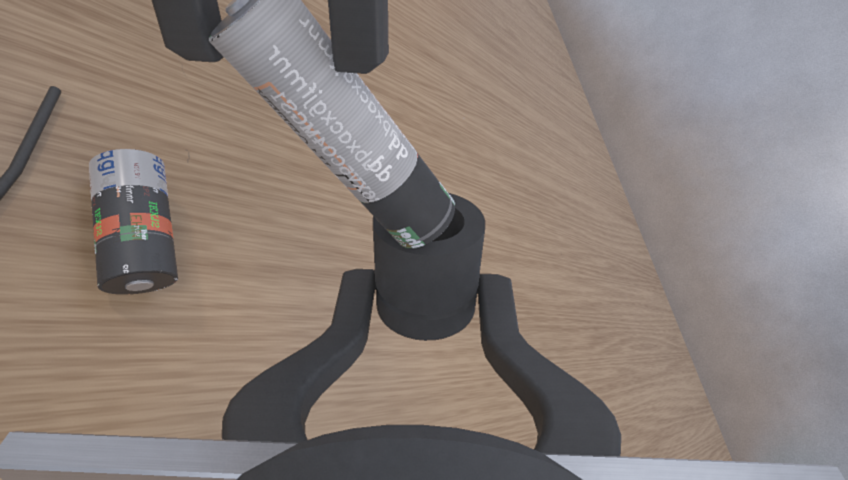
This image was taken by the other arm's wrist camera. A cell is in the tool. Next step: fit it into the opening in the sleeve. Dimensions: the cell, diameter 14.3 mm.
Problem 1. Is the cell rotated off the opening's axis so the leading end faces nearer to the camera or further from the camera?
Further
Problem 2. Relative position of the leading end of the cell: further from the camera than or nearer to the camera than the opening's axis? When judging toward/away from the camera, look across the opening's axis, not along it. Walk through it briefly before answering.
Leading end at [425, 221], opening at [429, 219]
Gap along the axis ≈ 3.9 mm
Pushed straight in, it lands at [425, 236]
Its miss has a component of 16.8 px nearer to the camera
Scale that way ≈ 2.72 px/mm
Offset = 16.8 / 2.72 = 6.2 mm
So: Nearer
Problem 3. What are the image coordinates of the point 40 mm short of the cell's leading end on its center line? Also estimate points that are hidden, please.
[291, 62]
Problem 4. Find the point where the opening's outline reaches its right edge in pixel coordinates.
[464, 221]
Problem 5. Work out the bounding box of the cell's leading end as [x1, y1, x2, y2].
[397, 195, 456, 249]
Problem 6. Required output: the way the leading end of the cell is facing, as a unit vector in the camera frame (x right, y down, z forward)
[0.53, 0.60, 0.59]
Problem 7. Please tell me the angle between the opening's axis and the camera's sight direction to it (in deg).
55 degrees
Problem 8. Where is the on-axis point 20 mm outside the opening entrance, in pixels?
[432, 136]
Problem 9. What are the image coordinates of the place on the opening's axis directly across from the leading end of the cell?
[429, 204]
